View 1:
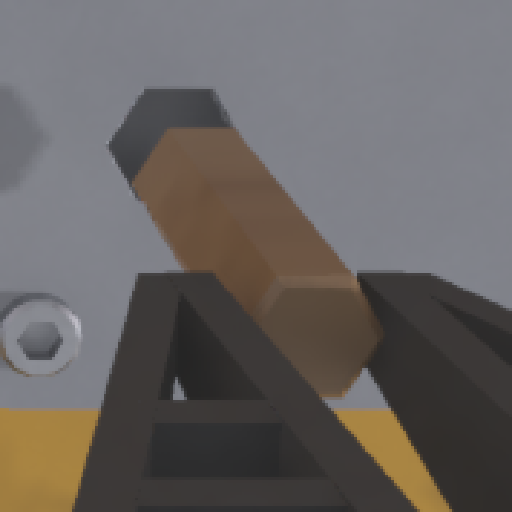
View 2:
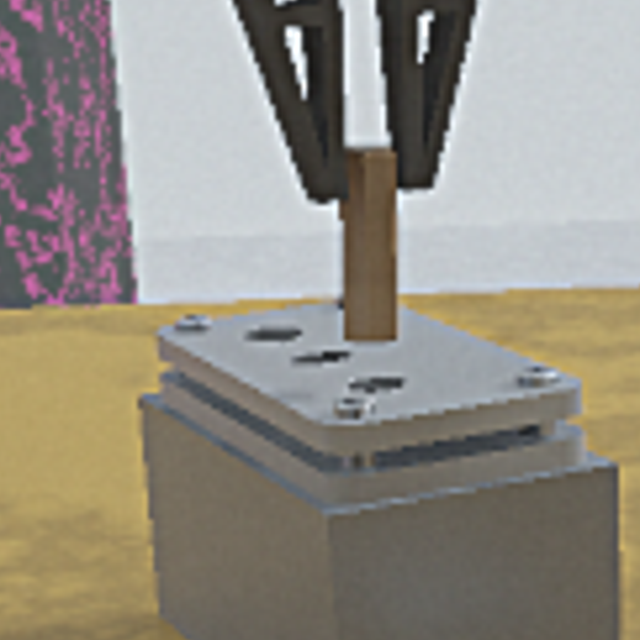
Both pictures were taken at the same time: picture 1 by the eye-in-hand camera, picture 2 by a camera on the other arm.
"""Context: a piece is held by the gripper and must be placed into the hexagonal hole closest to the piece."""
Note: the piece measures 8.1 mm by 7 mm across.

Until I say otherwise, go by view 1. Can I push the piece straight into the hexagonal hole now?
Yes. It's lined up and straight, so slide it straight in.
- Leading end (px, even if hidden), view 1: [195, 179]
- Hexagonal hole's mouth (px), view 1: [175, 146]
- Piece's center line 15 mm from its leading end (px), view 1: [262, 271]
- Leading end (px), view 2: [372, 338]
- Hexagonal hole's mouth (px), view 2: [375, 384]
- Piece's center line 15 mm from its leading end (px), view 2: [369, 223]
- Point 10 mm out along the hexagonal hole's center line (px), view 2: [370, 309]
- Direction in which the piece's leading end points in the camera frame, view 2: [0.03, 0.93, 0.36]
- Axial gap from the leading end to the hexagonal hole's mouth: 6 mm
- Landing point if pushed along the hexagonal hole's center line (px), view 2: [375, 384]
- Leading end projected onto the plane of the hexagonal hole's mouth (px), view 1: [173, 148]
